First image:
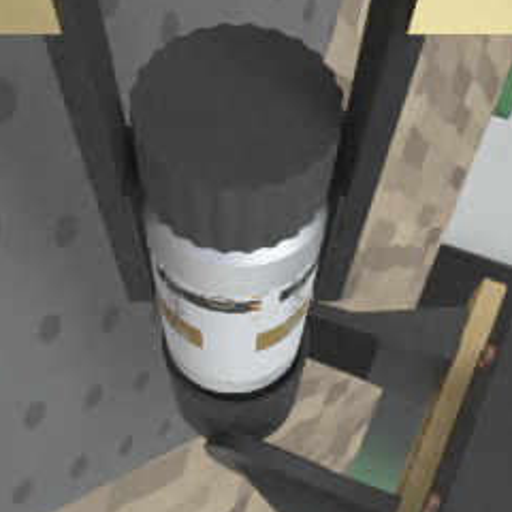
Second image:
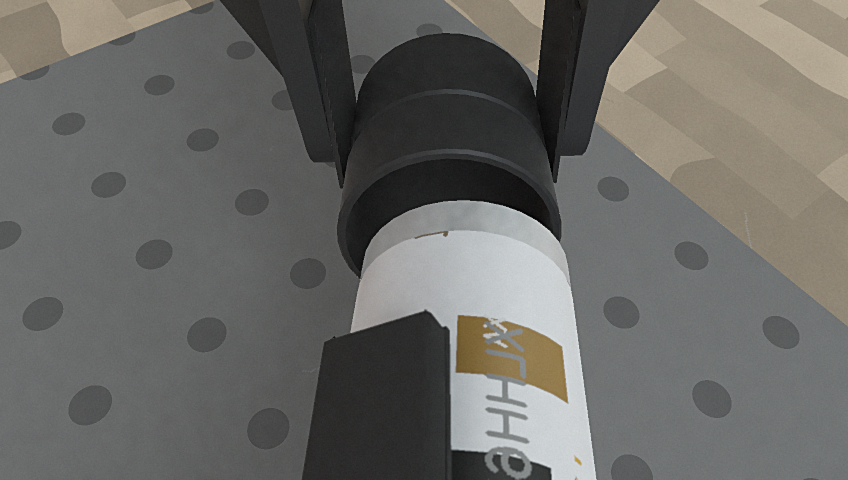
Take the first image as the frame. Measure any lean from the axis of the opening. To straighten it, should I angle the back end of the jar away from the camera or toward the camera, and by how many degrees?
Toward the camera, 3.0 degrees

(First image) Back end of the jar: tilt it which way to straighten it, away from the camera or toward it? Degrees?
Toward the camera, 3.0°

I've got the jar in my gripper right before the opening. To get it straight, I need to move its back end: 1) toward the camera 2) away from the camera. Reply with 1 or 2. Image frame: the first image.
1

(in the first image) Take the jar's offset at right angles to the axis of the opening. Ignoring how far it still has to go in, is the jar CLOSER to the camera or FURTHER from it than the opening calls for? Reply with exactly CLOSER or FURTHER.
CLOSER
